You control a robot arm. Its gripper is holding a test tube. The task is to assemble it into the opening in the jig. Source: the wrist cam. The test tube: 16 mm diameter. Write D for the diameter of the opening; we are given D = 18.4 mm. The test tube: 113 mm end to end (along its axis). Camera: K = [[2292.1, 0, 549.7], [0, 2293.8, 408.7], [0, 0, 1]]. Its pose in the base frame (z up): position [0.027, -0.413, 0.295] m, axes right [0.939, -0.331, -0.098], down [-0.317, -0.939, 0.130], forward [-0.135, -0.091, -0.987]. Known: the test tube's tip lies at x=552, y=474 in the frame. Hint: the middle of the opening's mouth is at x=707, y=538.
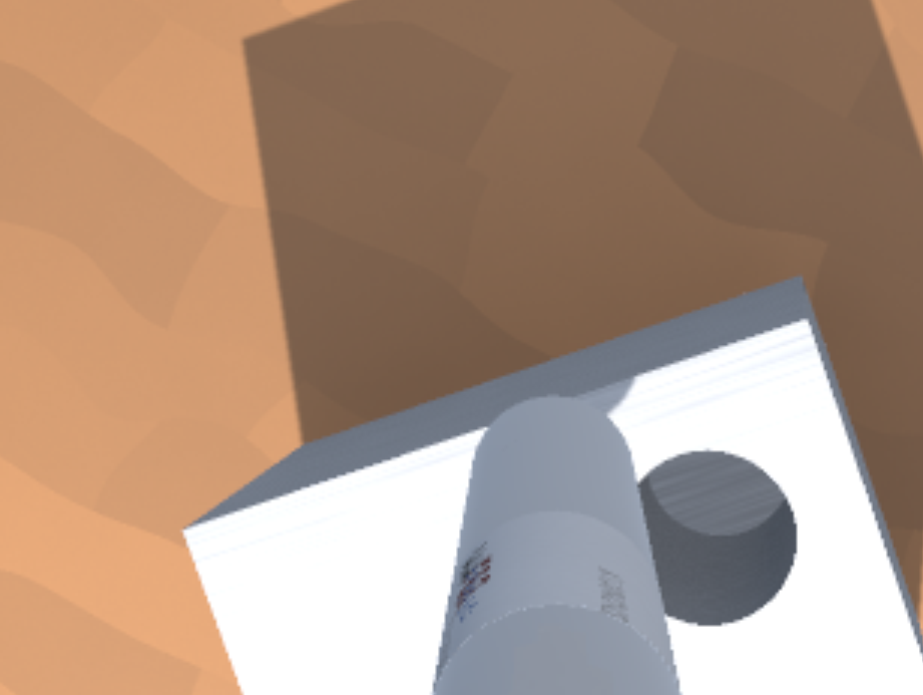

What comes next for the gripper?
Tilt the test tube's tail end 6° left, pivoting on its tip. Shift the test tube 15 mm right and 8 mm down in the image. Then guide it straight in.
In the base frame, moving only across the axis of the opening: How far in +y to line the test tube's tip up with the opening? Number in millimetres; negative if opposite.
-13
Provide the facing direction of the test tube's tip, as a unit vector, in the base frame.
[-0.09, 0.06, -0.99]
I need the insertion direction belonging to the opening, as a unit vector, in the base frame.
[0.00, 0.00, -1.00]
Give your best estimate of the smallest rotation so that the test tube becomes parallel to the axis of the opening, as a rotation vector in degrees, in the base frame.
[-3, -5, 0]
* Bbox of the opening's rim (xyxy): [619, 450, 796, 625]
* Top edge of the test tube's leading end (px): x=552, y=402
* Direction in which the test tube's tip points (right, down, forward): [0.00, -0.16, 0.99]
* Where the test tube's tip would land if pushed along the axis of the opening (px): x=564, y=456
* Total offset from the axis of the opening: 17 mm
